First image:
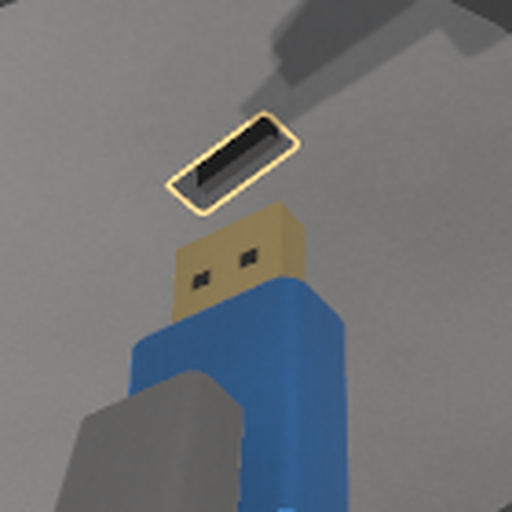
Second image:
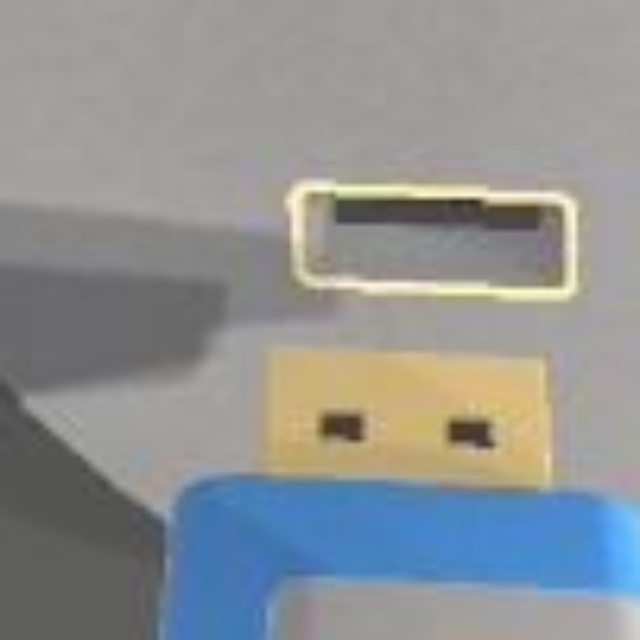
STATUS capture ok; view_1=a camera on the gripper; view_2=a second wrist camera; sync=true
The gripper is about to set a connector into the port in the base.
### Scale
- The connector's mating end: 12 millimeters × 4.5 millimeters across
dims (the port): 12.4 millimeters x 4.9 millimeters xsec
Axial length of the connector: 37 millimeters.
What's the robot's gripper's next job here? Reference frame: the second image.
Tilt the connector's tail end 7 degrees to the left and 3 degrees away from the viewer, pivoting on its tip. Turn it 6 degrees anticlockwise, as seen from its tail end. Then guide it straight in.
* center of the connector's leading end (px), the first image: [240, 238]
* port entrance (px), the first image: [232, 164]
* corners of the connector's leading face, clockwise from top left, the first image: [174, 248], [279, 198], [306, 227], [202, 275]
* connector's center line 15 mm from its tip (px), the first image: [236, 361]
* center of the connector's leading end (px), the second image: [401, 391]
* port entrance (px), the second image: [434, 240]
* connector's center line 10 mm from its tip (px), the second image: [402, 538]
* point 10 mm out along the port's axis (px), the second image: [406, 373]
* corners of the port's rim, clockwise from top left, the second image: [299, 191], [566, 202], [566, 289], [305, 277]
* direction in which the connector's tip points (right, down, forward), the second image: [-0.01, -0.55, 0.83]
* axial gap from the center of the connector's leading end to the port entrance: 11 mm
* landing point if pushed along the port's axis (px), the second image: [433, 240]
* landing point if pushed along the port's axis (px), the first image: [233, 164]

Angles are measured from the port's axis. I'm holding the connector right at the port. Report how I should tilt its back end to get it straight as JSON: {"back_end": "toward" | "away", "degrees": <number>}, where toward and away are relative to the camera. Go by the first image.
{"back_end": "toward", "degrees": 6}
